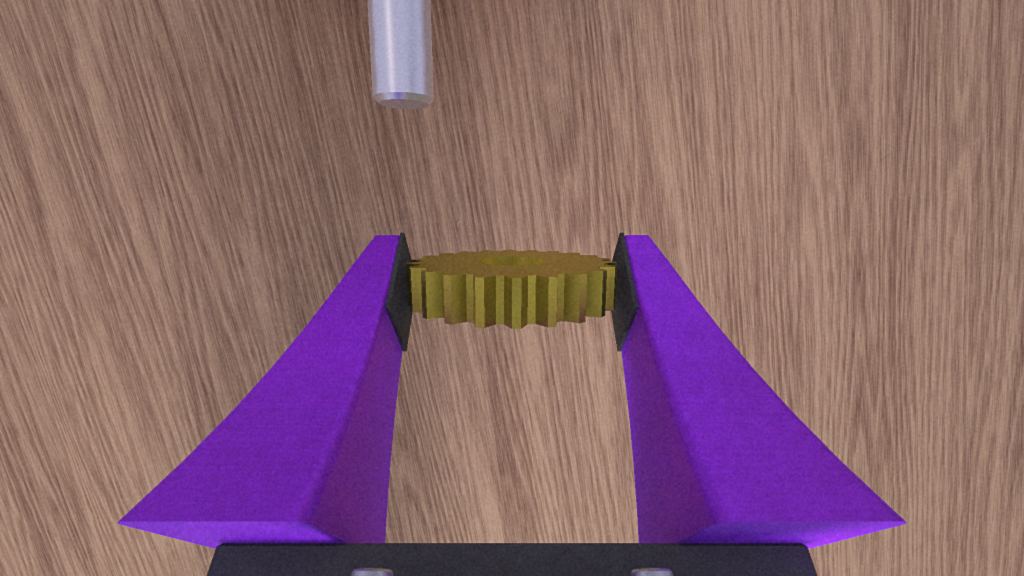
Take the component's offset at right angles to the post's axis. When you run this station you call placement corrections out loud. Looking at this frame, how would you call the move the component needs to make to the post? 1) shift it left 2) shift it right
1
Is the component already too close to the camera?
No
